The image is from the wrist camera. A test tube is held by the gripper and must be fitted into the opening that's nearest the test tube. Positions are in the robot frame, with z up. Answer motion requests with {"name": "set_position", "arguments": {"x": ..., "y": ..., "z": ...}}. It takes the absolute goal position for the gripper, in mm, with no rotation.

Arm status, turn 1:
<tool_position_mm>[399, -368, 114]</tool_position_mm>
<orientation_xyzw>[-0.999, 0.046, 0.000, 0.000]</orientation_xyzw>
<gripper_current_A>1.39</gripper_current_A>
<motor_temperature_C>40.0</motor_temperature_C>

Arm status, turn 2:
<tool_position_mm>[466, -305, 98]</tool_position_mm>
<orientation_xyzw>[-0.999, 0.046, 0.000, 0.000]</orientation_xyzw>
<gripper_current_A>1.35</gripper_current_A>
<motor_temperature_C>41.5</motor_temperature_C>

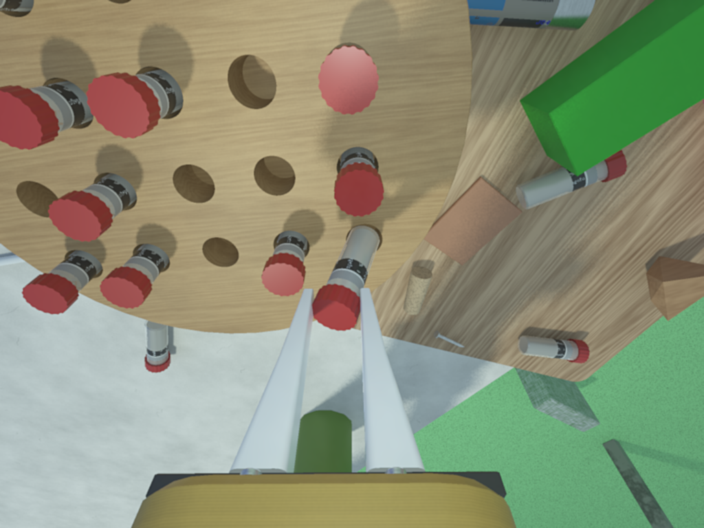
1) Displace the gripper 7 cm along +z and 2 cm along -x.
{"name": "set_position", "arguments": {"x": 446, "y": -305, "z": 168}}
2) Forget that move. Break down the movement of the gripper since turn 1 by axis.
[67, 63, -16]
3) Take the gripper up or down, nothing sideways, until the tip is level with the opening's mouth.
{"name": "set_position", "arguments": {"x": 466, "y": -305, "z": 94}}
